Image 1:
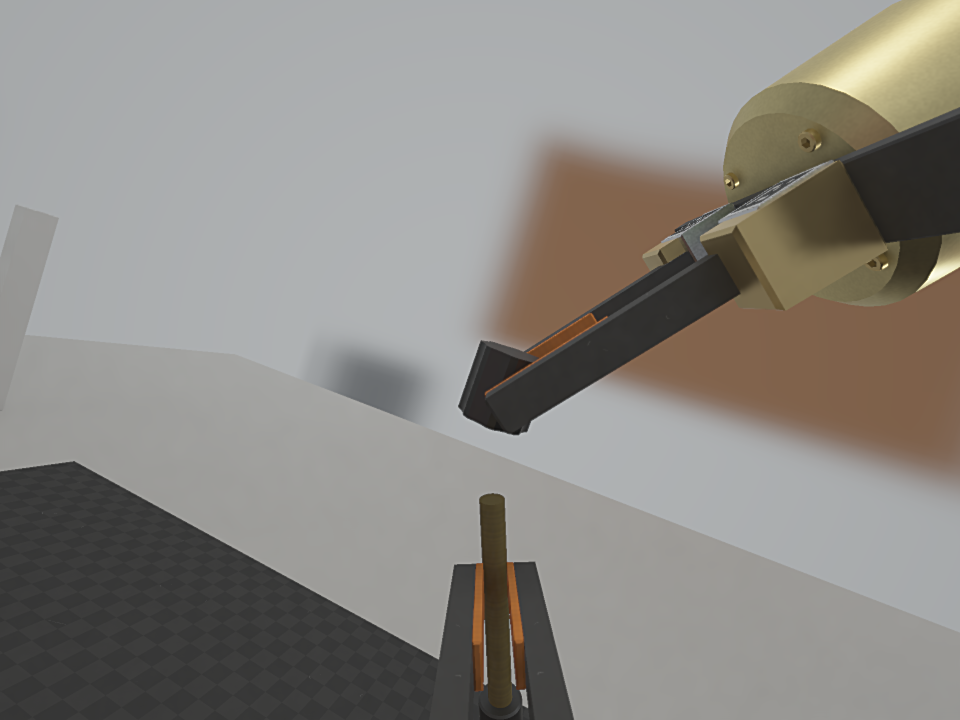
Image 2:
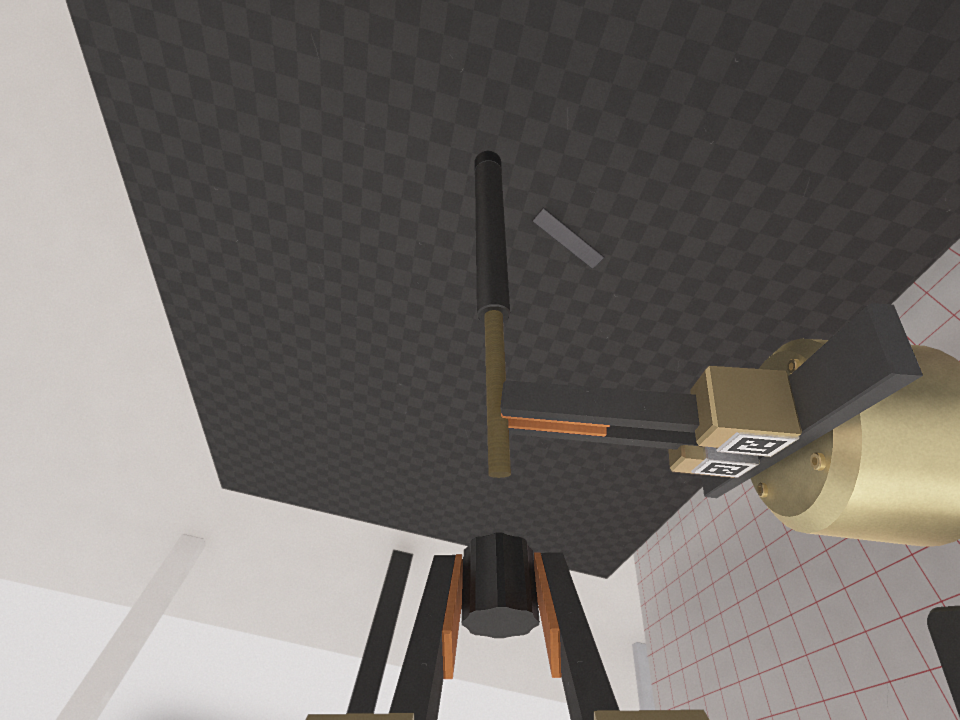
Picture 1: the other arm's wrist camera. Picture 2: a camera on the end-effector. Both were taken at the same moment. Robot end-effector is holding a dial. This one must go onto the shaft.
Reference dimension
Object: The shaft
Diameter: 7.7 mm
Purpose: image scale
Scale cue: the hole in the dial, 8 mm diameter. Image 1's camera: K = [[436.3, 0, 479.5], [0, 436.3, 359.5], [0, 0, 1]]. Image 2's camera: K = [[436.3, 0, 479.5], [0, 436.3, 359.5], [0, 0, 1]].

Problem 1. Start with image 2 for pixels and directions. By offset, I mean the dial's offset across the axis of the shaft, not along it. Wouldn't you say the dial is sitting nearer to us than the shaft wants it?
Yes

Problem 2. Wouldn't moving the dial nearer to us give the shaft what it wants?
No

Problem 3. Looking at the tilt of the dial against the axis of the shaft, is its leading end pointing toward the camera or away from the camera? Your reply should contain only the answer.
Away

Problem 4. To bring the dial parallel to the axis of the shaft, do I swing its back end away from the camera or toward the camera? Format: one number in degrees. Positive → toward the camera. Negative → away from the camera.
-21.4

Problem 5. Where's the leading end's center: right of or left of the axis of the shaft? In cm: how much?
Left, 0.14 cm
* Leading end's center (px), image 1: (492, 419)
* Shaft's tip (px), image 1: (491, 498)
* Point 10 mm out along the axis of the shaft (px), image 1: (490, 466)
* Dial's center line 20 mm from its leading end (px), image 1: (515, 355)
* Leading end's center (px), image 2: (497, 550)
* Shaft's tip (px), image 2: (499, 474)
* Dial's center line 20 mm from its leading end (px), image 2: (500, 620)
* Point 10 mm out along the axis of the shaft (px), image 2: (500, 505)
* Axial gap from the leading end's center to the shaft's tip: 2.39 cm
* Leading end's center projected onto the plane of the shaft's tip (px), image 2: (495, 474)
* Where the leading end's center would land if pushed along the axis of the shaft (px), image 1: (495, 496)
